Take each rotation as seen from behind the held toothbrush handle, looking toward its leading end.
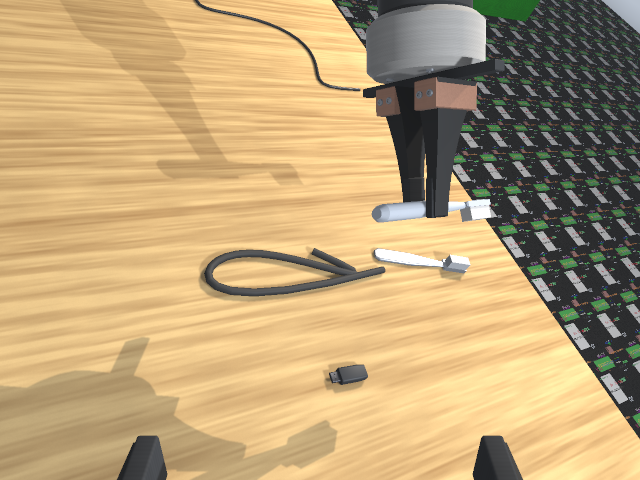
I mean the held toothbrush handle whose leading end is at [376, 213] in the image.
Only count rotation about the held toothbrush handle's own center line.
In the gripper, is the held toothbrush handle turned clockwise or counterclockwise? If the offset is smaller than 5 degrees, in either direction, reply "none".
Clockwise

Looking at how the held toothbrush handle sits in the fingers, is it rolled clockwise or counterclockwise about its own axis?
Clockwise
